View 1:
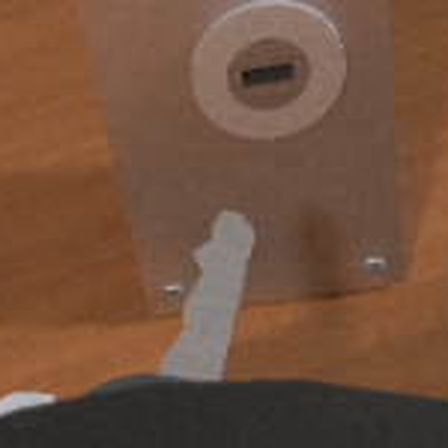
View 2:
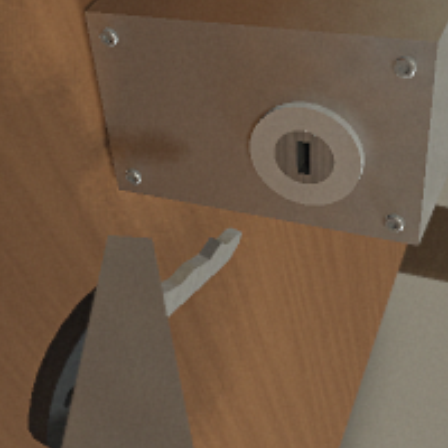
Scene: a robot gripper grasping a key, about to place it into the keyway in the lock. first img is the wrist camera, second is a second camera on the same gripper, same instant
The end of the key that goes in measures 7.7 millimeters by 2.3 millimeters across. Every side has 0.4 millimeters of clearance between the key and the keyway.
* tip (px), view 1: (230, 217)
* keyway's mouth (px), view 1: (268, 74)
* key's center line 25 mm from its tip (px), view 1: (197, 345)
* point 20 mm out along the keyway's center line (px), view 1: (277, 140)
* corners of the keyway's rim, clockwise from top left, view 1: (241, 71), (293, 62), (294, 78), (244, 86)
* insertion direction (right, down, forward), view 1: [0.08, -0.64, 0.76]
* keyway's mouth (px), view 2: (303, 158)
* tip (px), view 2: (235, 235)
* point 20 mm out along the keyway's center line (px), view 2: (271, 211)
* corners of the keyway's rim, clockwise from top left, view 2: (296, 140), (310, 142), (310, 174), (297, 172)
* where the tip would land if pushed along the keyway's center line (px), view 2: (304, 125)
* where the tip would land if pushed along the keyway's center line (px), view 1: (219, 81)
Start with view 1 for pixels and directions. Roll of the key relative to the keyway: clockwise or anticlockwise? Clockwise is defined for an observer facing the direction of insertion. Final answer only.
clockwise
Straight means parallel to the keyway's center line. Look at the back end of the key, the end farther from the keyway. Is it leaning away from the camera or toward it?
Away
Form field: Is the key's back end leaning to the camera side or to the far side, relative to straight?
The back end leans 4° to the far side.
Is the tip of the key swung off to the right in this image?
Yes.
